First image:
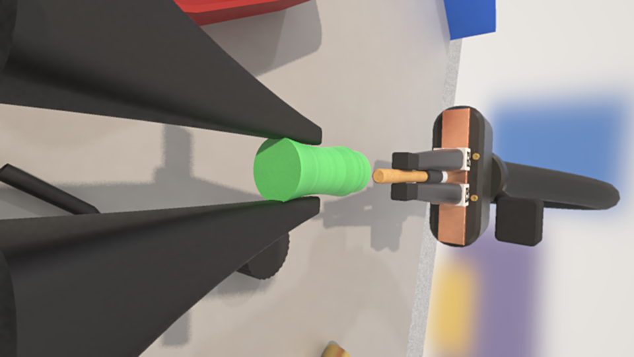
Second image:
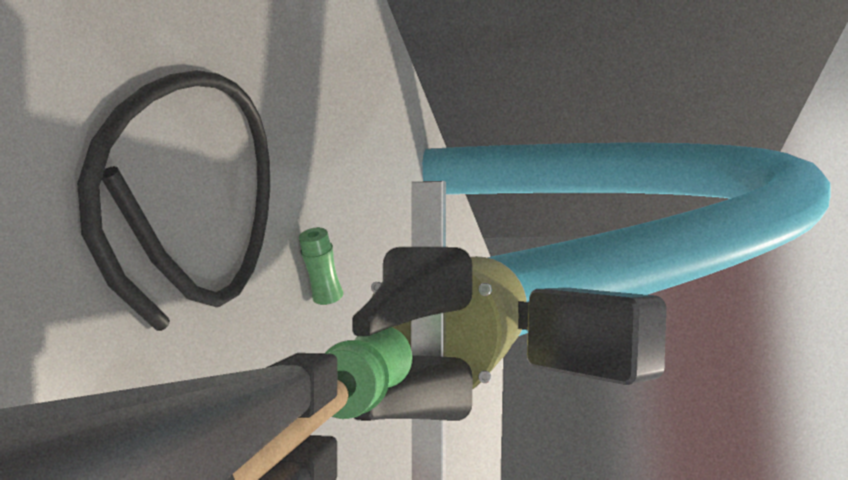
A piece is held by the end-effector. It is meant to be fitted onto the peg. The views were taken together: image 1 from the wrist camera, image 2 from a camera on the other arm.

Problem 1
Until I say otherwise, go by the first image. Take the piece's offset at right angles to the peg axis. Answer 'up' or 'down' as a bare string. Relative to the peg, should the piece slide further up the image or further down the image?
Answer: down

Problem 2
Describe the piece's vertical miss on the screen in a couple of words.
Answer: Too far up

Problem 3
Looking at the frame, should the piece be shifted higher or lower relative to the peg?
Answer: Lower

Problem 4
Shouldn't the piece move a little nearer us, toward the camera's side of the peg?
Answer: Yes

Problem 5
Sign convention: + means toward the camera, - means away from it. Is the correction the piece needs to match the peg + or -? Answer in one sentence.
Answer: The correction is +.

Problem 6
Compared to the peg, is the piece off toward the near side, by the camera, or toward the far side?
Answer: Toward the far side, 3.1 mm.
